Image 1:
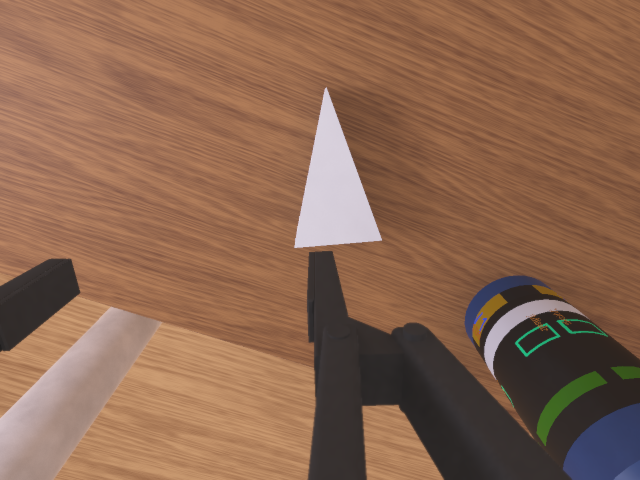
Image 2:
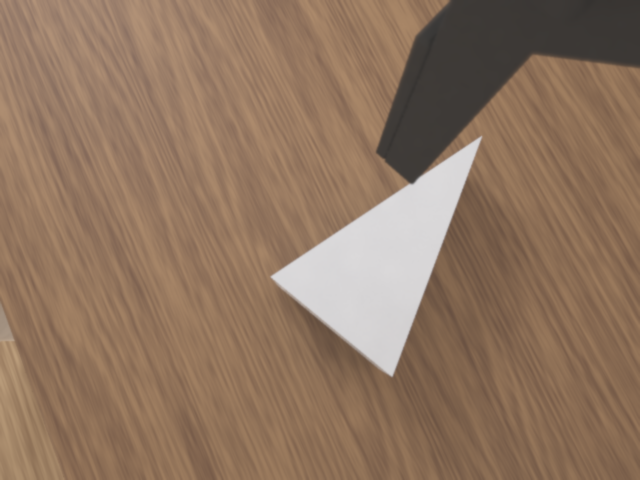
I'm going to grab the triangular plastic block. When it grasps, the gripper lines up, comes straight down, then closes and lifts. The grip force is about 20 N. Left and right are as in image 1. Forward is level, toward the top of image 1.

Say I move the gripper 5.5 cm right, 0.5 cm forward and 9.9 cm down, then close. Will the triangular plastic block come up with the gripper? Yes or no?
Yes
